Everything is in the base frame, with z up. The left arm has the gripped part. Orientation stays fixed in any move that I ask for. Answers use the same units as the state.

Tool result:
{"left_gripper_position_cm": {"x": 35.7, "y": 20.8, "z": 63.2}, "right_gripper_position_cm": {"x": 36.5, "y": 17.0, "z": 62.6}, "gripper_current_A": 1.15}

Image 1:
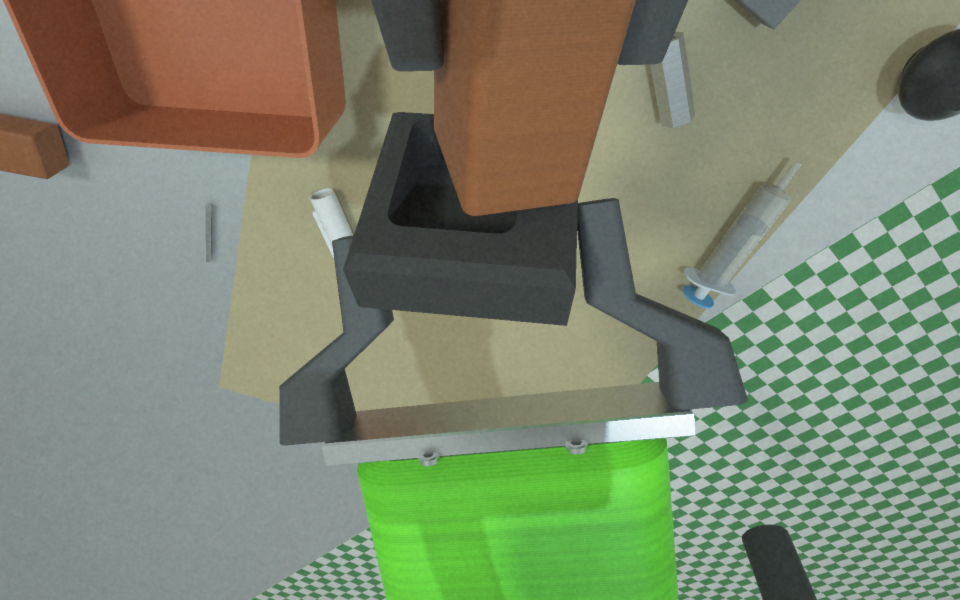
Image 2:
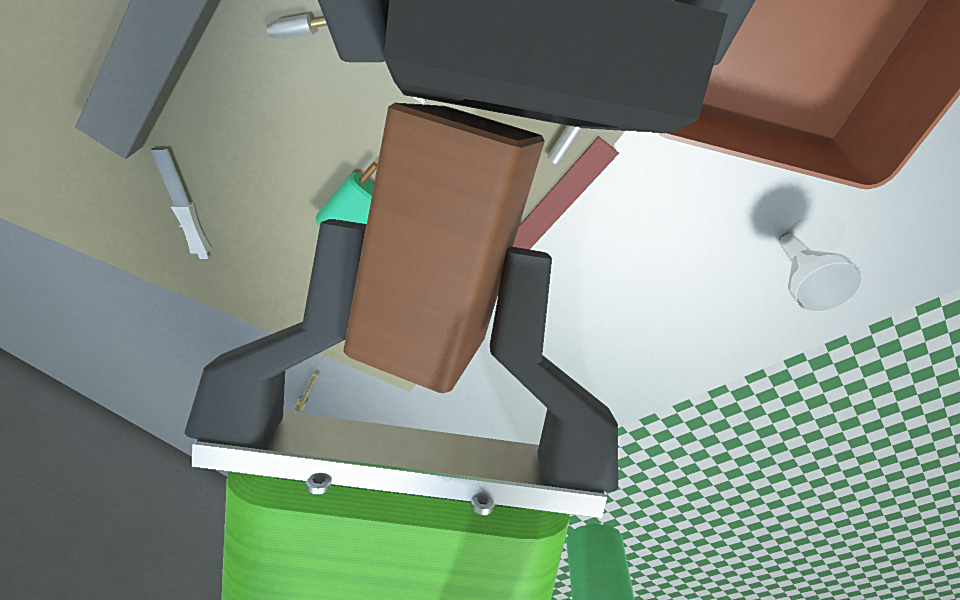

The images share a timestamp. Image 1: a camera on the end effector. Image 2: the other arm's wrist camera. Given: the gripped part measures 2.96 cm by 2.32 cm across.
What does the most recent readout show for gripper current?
1.15 A
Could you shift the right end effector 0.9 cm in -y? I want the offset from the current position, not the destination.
{"x": 0.0, "y": -0.9, "z": 0.0}
